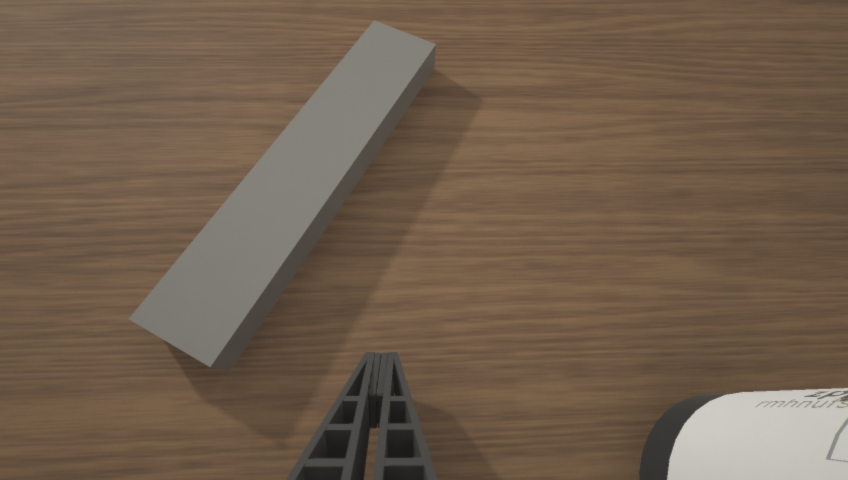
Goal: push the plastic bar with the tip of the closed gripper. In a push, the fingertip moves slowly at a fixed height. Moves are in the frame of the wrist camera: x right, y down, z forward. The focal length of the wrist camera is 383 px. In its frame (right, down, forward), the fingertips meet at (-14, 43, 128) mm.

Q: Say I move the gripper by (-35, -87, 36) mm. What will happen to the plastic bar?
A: It slides along with almost no turn.
